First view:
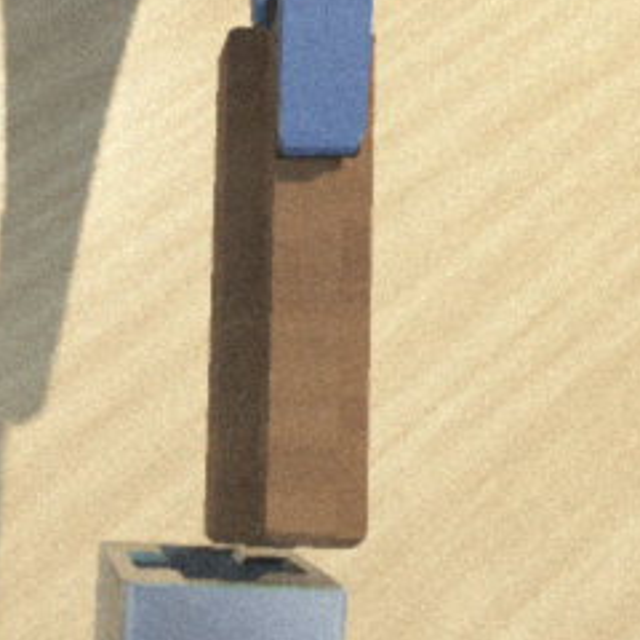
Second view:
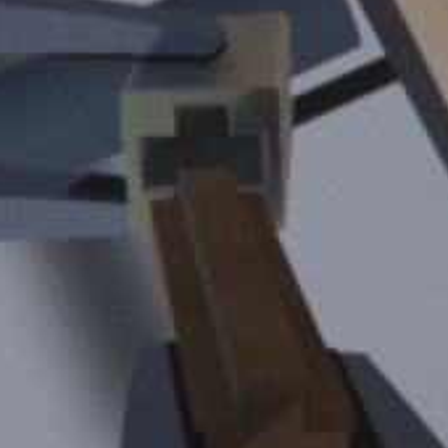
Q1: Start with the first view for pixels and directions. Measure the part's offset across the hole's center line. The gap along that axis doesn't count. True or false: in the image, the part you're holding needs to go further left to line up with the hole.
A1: True

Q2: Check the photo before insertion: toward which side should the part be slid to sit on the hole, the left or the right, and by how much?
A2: The left, 8.7 mm

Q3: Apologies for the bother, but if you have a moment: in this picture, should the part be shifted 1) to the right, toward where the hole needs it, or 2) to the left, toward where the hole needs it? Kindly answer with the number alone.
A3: 2

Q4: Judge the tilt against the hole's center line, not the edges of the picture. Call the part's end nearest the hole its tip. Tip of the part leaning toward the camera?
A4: Yes

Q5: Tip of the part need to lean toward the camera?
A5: No

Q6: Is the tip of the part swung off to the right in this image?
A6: Yes.
